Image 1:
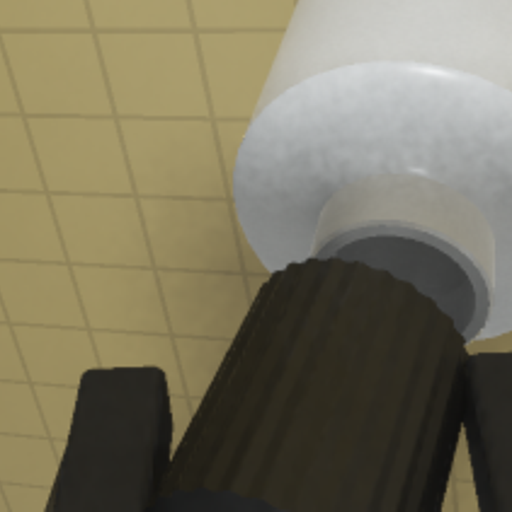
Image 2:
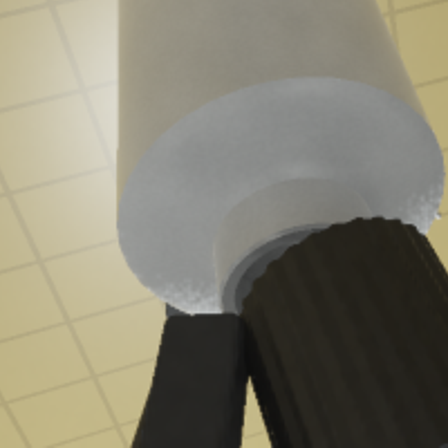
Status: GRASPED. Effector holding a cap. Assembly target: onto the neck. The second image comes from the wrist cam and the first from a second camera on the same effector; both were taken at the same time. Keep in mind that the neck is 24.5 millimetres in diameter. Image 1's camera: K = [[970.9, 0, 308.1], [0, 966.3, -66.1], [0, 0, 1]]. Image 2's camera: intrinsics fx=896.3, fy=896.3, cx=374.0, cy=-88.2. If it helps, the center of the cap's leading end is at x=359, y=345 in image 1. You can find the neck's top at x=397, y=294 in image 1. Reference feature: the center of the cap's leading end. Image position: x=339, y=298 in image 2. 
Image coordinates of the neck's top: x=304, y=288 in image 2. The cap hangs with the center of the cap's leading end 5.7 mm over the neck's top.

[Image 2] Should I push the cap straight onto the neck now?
Not yet. Tilt the cap's back end 9 degrees to the left, pivoting on its leading end. Shift the cap 4.4 mm to the left and 3.3 mm away from the viewer. Then push it straight on.
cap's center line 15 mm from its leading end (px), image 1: x=320, y=449
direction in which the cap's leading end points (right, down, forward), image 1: [0.34, -0.43, 0.84]
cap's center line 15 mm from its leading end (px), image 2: x=382, y=394
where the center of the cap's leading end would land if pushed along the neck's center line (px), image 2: x=330, y=264
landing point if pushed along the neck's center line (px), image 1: x=366, y=310

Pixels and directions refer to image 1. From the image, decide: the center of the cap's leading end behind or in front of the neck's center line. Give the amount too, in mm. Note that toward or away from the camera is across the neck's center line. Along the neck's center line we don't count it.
behind, 4.1 mm

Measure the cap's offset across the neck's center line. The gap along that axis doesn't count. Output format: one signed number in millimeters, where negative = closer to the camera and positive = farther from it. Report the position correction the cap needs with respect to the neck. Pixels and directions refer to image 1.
-4.1
